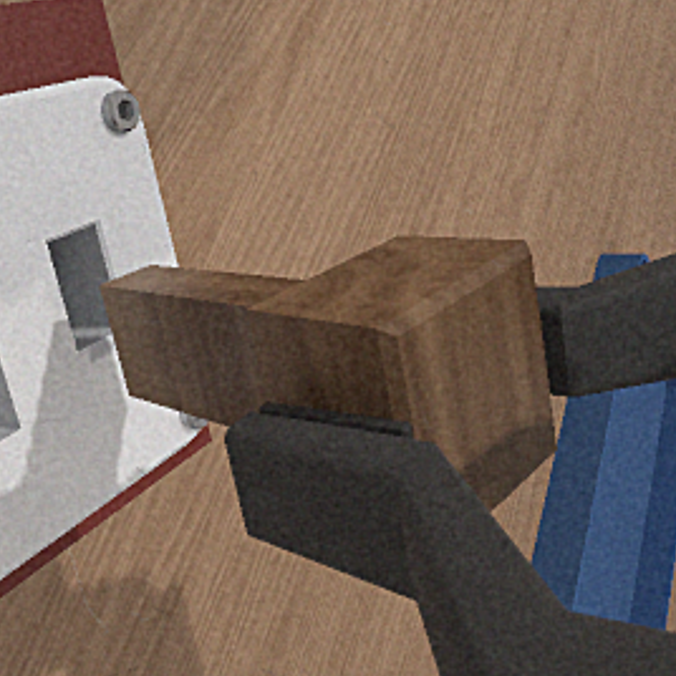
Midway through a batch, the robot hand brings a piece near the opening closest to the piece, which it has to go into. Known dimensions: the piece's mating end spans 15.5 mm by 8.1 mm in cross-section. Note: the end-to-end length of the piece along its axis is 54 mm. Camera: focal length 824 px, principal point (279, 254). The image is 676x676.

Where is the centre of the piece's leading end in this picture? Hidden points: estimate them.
(136, 329)
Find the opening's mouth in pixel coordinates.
(89, 287)
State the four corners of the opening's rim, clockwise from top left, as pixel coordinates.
(49, 242), (97, 224), (125, 328), (80, 352)
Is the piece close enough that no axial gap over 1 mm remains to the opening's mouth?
no
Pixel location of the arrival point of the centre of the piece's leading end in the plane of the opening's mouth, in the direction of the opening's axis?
(92, 325)
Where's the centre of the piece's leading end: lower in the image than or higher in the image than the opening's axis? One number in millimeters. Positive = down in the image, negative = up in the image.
+5.3
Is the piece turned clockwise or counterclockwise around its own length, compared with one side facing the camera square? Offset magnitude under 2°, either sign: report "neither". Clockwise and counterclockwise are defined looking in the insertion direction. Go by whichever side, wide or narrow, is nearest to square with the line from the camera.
counterclockwise
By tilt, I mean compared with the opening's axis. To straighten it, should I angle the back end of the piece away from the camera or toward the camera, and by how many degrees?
Away from the camera, 8 degrees
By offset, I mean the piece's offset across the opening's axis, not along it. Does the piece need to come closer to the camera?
Yes.
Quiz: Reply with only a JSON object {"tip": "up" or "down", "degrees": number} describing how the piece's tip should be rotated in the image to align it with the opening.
{"tip": "down", "degrees": 3}
